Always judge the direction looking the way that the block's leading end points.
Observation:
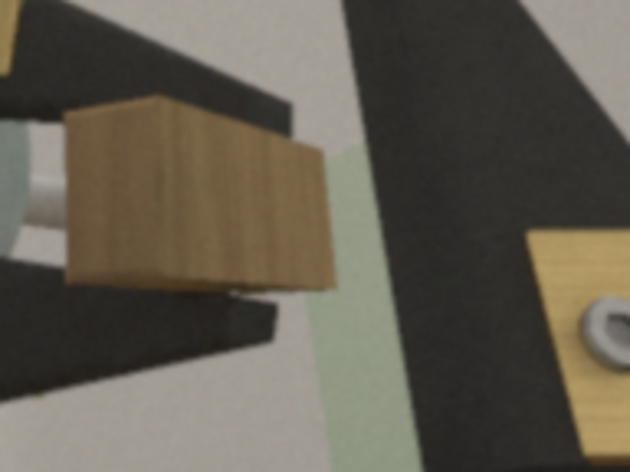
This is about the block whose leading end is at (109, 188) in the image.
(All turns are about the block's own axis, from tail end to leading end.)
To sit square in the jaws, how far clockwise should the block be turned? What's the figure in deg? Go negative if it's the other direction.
-11
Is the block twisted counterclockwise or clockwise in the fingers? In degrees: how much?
11 deg clockwise
